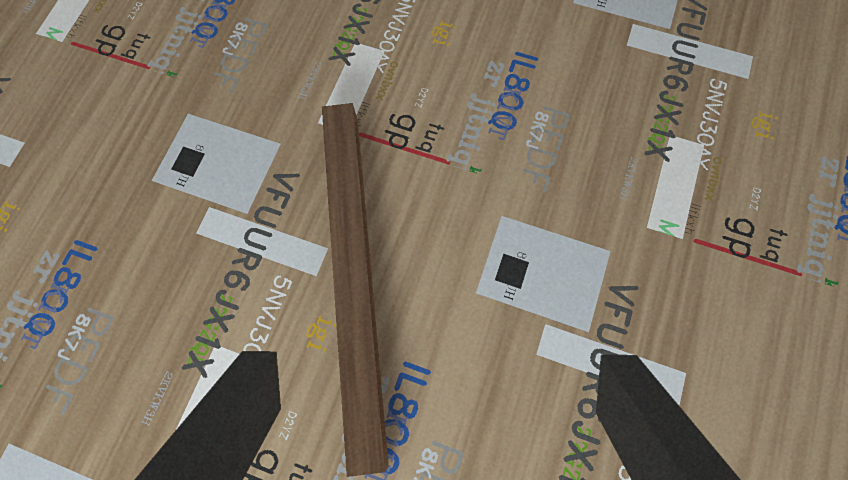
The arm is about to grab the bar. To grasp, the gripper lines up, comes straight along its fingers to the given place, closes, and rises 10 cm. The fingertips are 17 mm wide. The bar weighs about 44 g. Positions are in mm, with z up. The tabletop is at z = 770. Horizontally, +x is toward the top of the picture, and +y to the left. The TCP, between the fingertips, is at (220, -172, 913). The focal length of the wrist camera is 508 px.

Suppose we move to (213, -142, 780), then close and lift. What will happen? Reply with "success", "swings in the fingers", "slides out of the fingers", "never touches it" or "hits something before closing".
success

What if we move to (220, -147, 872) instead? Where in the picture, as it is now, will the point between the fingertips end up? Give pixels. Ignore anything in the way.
(362, 381)

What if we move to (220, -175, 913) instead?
(445, 378)

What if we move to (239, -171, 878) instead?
(432, 324)

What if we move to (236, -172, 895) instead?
(434, 324)

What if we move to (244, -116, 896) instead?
(259, 302)

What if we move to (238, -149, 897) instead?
(362, 317)

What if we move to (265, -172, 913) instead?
(436, 217)
